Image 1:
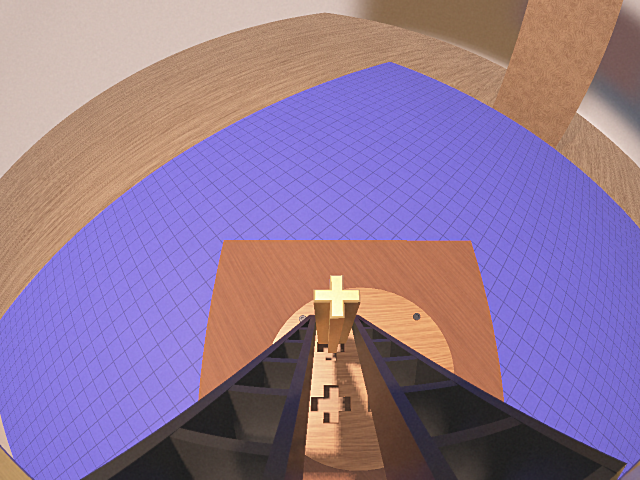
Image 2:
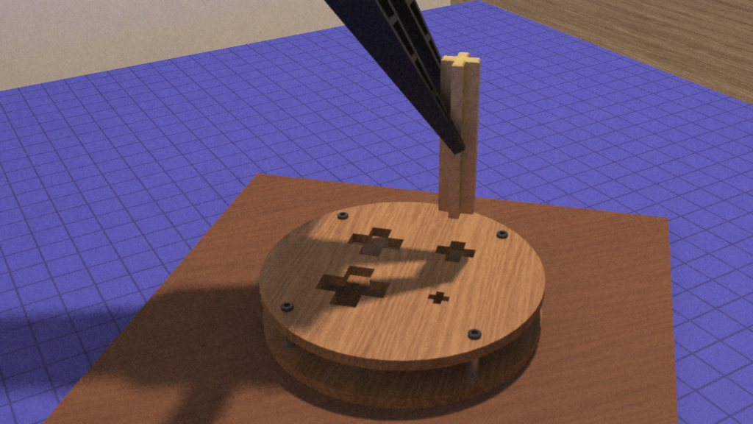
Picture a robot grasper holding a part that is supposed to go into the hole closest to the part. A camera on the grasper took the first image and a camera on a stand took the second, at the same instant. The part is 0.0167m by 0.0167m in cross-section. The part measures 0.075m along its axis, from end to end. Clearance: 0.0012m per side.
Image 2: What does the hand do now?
It's lined up and straight, so slide it straight in.
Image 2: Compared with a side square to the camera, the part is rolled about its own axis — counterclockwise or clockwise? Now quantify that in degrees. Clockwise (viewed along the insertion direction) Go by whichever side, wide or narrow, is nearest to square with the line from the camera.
clockwise, 10°
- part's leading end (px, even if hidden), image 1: (332, 340)
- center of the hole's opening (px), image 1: (330, 346)
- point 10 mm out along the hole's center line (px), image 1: (331, 344)
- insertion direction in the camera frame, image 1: [0.00, 0.54, 0.84]
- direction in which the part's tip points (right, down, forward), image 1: [0.00, 0.54, 0.84]
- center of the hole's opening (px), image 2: (455, 251)
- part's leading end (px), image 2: (456, 210)
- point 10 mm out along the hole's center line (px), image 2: (455, 233)
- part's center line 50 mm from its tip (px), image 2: (459, 112)
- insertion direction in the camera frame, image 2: [0.02, 0.87, 0.49]
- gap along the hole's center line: 22.7 mm
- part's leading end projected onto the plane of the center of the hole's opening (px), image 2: (455, 251)
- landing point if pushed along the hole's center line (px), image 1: (331, 346)
